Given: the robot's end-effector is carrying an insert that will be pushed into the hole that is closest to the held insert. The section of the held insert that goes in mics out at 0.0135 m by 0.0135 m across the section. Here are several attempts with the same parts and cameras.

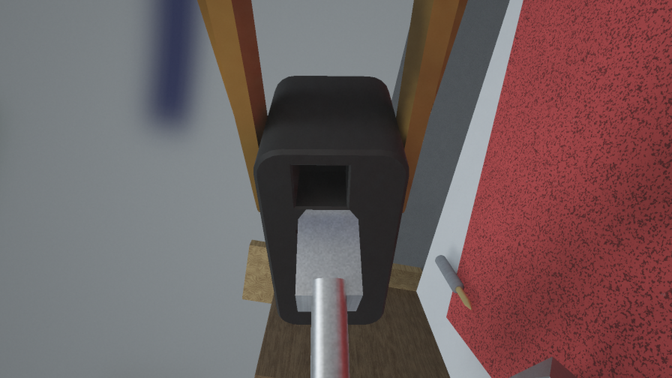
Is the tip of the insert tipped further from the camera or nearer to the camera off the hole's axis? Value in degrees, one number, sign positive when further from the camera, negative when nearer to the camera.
-17.5
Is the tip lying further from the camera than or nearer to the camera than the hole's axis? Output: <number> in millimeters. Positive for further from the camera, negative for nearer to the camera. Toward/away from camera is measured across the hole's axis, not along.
-2
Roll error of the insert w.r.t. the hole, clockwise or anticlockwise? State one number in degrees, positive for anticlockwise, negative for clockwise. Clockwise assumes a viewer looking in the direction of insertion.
-2.1
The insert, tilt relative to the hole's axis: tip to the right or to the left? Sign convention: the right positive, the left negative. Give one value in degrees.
-1.8
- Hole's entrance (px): (320, 188)
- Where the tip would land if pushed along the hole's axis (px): (327, 183)

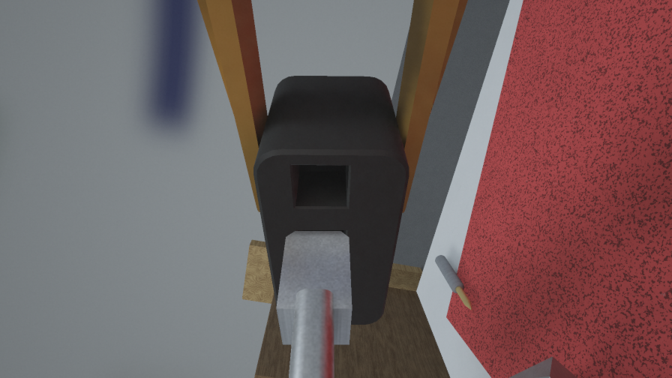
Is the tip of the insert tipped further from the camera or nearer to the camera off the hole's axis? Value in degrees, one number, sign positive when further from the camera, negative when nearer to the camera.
0.0
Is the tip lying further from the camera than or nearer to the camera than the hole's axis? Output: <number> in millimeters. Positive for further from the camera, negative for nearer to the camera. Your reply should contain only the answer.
0
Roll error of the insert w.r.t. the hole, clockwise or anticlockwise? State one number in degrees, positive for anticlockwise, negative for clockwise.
0.0
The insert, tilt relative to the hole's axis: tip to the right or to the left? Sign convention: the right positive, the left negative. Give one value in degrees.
0.0
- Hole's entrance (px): (320, 188)
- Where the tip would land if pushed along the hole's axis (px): (320, 188)

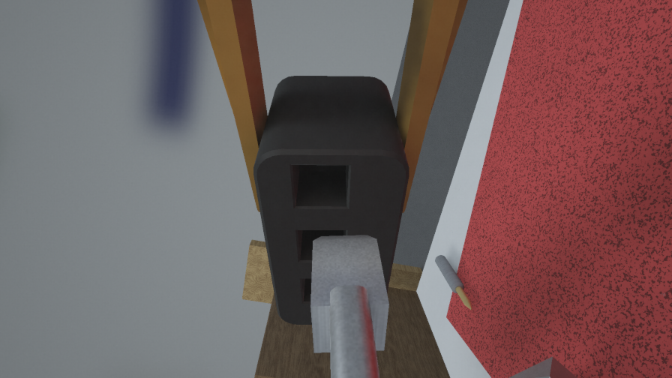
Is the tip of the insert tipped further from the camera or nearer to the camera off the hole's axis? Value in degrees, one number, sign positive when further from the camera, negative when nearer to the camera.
7.5
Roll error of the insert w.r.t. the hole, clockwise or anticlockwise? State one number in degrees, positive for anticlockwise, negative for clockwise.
1.2
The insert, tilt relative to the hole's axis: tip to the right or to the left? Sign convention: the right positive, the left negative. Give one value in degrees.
-1.4
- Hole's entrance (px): (320, 188)
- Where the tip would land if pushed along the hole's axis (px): (342, 188)

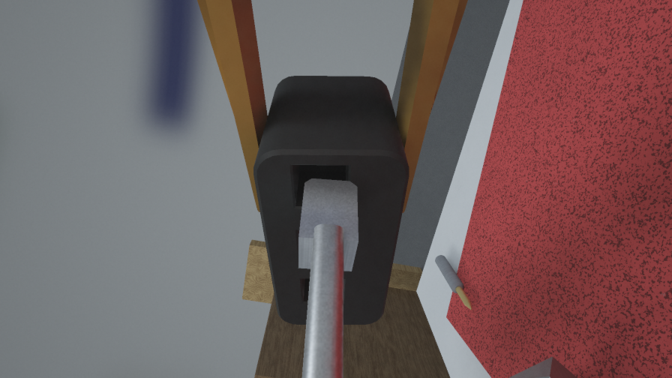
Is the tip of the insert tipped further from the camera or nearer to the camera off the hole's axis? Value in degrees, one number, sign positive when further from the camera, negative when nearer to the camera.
-6.9
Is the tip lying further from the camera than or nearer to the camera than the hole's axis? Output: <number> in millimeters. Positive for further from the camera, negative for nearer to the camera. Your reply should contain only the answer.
1
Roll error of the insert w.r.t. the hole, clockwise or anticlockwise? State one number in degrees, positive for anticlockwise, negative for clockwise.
-4.1
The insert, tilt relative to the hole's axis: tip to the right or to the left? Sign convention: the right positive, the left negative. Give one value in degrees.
1.3
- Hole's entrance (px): (320, 188)
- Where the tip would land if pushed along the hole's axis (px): (329, 190)

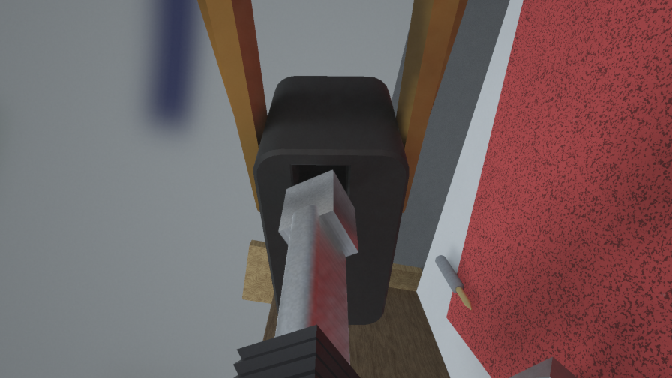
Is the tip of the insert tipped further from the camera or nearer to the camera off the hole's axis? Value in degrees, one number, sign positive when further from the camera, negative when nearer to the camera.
6.9
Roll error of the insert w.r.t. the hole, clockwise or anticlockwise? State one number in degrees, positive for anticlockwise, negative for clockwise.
26.2
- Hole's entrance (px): (320, 188)
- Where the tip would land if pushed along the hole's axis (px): (321, 188)

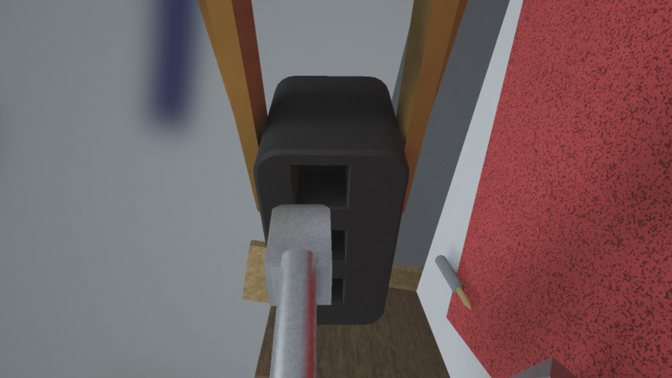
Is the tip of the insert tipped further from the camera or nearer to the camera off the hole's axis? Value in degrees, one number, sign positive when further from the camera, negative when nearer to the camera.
1.2
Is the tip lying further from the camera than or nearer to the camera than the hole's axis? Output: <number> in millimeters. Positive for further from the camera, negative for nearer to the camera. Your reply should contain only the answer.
1
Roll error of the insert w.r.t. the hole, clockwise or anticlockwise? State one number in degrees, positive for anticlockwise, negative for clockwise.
-0.7
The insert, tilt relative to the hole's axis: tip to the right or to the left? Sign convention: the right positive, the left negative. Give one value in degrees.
-1.8
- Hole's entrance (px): (320, 188)
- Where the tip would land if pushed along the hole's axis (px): (305, 189)
